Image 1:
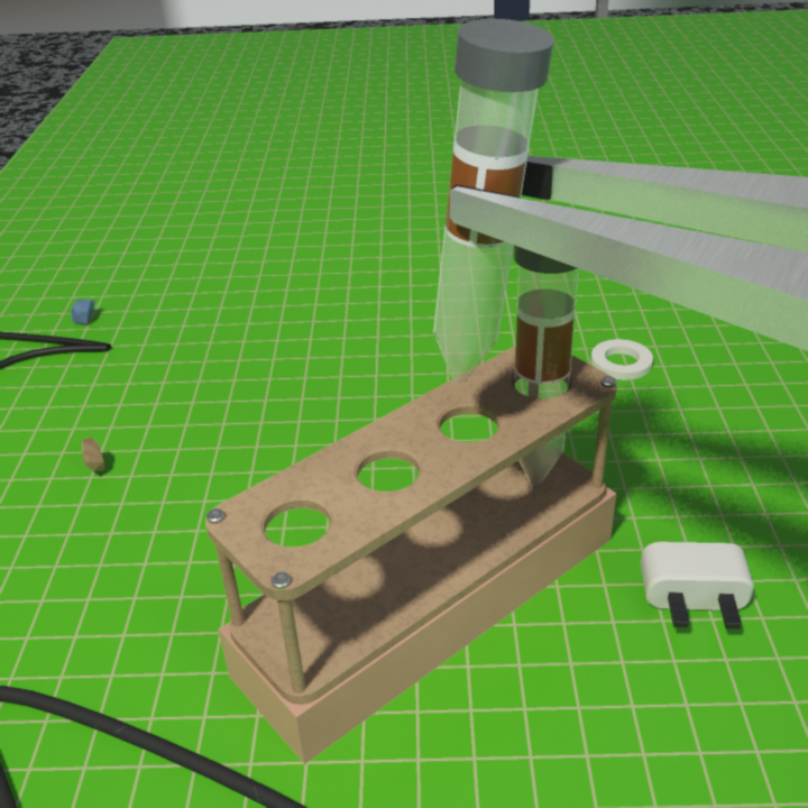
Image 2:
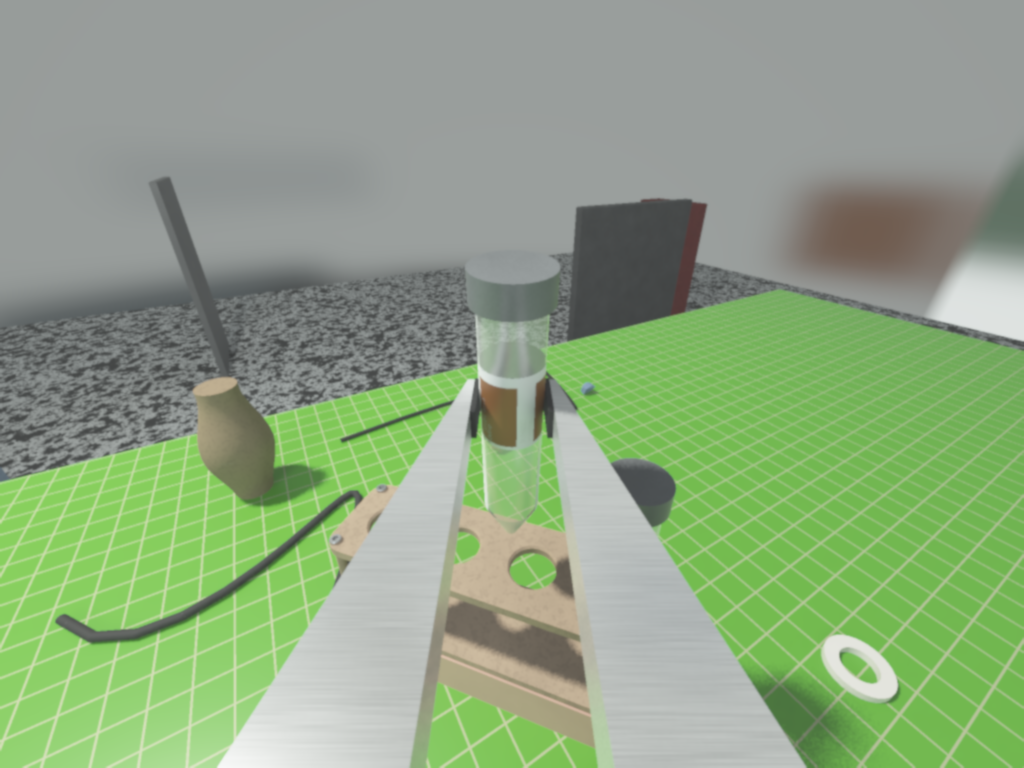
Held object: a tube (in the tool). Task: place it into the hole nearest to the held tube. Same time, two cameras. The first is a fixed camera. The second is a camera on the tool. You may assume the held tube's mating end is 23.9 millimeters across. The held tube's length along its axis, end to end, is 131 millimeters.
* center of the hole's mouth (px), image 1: (469, 422)
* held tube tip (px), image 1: (459, 378)
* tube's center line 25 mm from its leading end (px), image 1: (466, 325)
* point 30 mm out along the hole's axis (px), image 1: (469, 362)
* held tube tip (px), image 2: (511, 528)
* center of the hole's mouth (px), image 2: (533, 566)
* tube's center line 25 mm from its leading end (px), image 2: (511, 494)
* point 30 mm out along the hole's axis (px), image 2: (534, 525)
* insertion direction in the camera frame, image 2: [0.00, 0.87, 0.49]
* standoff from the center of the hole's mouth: 30 mm
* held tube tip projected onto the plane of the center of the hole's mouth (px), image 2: (511, 569)
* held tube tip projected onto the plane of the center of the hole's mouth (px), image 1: (459, 438)
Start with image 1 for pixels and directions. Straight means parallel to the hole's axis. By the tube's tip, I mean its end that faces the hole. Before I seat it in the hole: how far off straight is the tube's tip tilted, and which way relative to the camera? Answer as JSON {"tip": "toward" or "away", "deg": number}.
{"tip": "away", "deg": 3}
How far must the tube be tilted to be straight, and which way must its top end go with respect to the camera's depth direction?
3 degrees, top end away from the camera
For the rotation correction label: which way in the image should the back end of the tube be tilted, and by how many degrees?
Left, 6°
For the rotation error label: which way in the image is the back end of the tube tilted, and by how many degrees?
Right, 6°
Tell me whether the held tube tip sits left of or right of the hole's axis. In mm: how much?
4 mm left
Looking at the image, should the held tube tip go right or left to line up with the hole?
right
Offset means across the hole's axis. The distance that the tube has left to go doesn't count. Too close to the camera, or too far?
Too close.
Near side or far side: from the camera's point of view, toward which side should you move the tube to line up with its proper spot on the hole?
Far side
